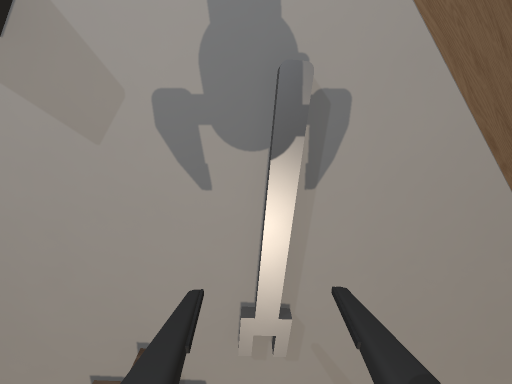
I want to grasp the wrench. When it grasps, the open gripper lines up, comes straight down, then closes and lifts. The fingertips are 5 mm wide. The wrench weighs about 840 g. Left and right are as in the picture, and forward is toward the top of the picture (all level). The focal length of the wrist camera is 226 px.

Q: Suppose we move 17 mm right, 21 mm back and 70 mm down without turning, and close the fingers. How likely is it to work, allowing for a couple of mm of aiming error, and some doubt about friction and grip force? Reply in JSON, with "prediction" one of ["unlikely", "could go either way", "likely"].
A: {"prediction": "likely"}

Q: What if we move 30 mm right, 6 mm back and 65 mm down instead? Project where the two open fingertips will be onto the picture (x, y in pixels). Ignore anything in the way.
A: (252, 241) and (338, 239)

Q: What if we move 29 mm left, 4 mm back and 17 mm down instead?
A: (166, 278) and (280, 276)

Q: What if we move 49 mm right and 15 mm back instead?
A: (283, 309) and (404, 306)
